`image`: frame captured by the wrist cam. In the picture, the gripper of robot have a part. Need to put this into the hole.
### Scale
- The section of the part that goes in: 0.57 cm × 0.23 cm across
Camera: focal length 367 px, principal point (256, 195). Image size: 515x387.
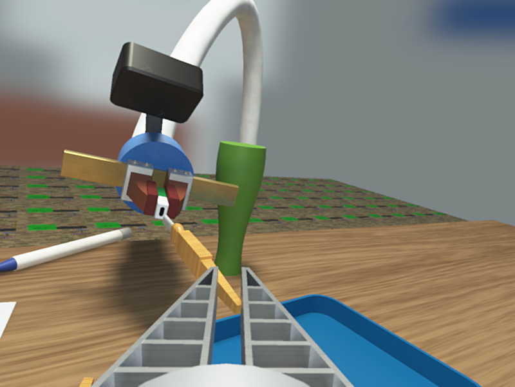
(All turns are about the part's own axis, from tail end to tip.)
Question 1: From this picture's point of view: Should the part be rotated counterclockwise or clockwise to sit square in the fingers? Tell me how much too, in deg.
counterclockwise, 9 deg
